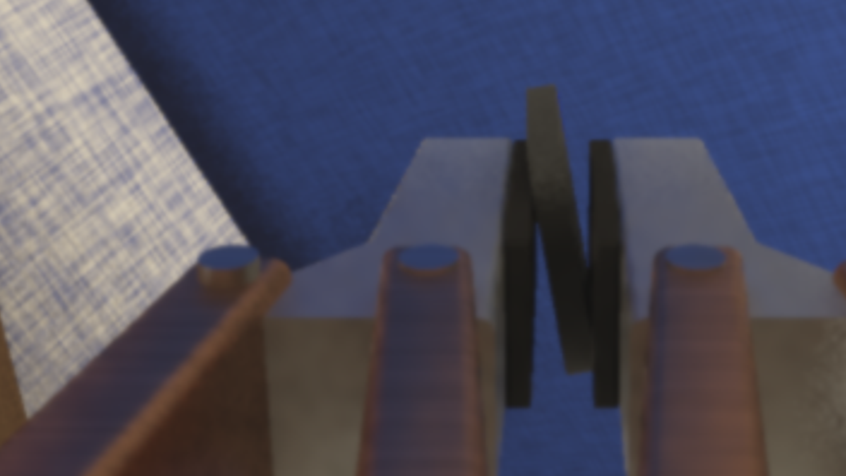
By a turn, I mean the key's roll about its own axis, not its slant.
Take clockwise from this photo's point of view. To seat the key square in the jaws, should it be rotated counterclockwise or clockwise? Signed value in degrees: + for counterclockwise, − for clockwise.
-9

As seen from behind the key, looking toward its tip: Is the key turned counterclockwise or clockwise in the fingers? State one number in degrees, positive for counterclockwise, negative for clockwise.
+9

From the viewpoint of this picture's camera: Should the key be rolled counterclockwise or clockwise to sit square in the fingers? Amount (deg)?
Clockwise, 9 deg

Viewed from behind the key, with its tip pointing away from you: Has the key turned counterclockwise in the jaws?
Yes
